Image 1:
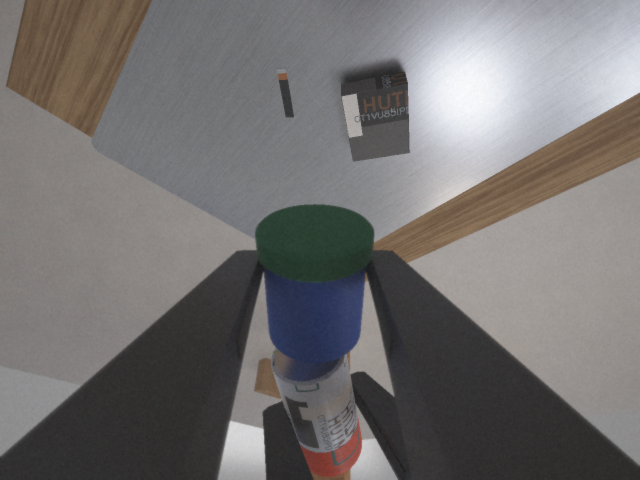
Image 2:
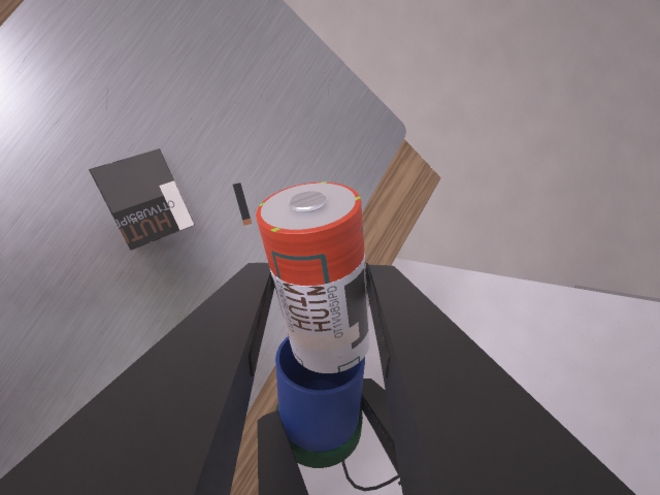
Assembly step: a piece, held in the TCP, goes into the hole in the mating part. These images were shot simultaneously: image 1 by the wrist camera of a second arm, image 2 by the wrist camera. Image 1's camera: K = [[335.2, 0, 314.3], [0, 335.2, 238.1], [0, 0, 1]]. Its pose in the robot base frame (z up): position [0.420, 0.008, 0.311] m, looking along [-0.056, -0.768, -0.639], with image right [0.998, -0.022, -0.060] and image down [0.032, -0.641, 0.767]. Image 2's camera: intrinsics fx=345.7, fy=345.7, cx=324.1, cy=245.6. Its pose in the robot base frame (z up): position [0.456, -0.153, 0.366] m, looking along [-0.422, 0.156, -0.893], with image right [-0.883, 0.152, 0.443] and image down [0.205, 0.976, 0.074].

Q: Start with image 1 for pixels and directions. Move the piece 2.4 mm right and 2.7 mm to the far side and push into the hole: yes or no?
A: No. Tilt the piece's back end 10° left, pivoting on its tip. Then make that move, and slide it straight in.
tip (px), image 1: (307, 353)
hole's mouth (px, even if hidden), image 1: (314, 327)
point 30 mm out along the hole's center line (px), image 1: (314, 387)
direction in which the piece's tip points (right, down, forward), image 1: [-0.18, -0.88, -0.44]
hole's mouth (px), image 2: (320, 355)
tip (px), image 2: (331, 339)
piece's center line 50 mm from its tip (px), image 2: (307, 203)
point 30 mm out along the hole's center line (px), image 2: (322, 283)
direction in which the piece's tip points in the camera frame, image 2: [0.12, 0.82, 0.56]
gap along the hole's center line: 9.0 mm
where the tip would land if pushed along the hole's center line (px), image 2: (330, 359)
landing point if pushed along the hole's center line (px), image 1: (307, 333)
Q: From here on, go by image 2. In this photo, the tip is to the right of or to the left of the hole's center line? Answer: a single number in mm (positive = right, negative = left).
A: 3.4
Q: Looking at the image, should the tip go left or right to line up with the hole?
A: left
